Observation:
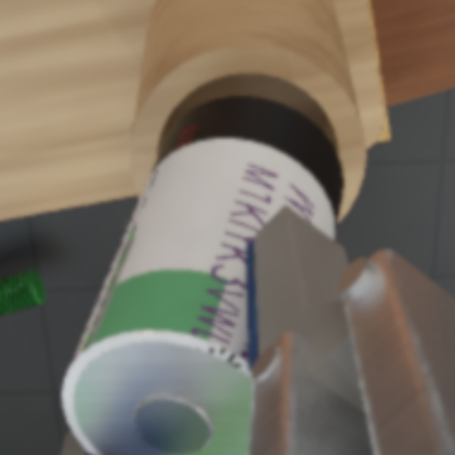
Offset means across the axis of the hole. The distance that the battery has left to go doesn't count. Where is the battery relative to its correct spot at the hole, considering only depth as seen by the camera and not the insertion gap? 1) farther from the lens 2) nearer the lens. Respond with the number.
2

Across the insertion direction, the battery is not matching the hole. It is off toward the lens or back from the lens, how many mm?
Toward the lens, 2.1 mm.

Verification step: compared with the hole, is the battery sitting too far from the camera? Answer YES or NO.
NO

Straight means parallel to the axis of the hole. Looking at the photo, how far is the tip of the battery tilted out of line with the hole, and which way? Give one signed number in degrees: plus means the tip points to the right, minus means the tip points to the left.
12°

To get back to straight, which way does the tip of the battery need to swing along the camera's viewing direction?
Away from the camera
